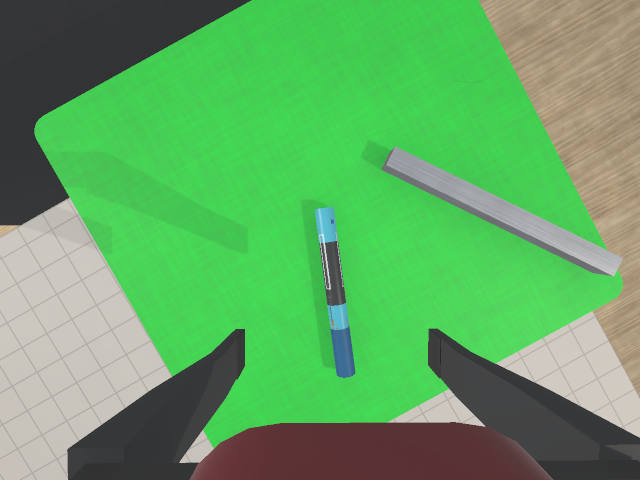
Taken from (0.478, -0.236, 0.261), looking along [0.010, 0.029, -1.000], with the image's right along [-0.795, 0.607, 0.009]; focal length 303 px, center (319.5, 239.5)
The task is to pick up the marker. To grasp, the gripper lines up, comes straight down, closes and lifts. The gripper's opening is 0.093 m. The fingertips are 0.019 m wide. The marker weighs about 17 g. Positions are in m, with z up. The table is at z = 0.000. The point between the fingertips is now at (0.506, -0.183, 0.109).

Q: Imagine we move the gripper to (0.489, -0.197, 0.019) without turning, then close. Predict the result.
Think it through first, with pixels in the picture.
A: Open fingertips: (277, 278) and (393, 278)
Their height above the table: 0.019 m
Way in: clear.
Between the pads: nothing. They close 0.003 m short of it.
Answer: The fingers miss it, and close on air.

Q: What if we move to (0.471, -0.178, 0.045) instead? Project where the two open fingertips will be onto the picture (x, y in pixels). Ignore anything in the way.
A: (308, 289) and (438, 289)

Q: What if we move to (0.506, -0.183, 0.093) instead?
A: (251, 336) and (418, 336)
